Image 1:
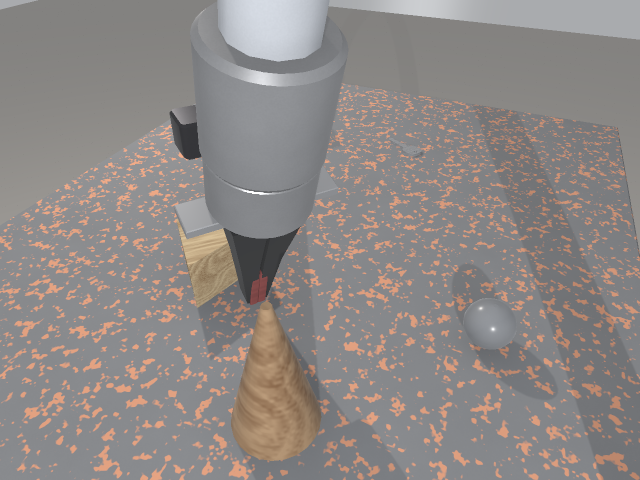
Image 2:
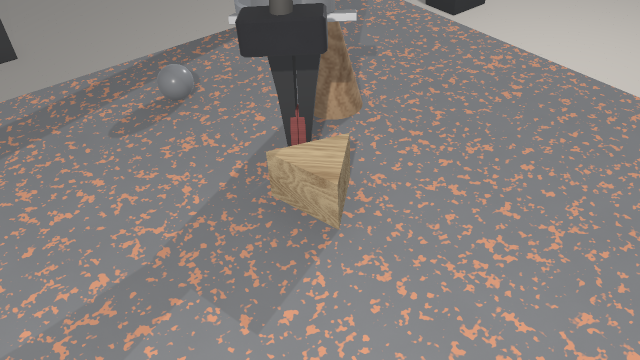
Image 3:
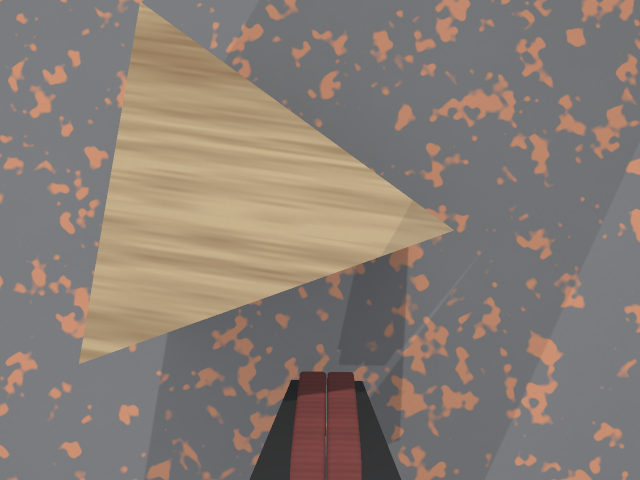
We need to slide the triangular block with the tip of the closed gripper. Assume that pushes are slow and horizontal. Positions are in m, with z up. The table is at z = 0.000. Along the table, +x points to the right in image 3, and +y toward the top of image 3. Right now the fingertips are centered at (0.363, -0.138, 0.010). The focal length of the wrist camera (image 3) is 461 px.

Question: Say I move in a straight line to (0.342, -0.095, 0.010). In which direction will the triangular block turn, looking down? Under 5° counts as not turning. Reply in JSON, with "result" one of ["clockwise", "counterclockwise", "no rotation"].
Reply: {"result": "clockwise"}

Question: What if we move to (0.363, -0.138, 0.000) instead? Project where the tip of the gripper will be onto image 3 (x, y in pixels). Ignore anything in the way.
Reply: (326, 392)

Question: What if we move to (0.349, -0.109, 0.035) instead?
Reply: (239, 278)
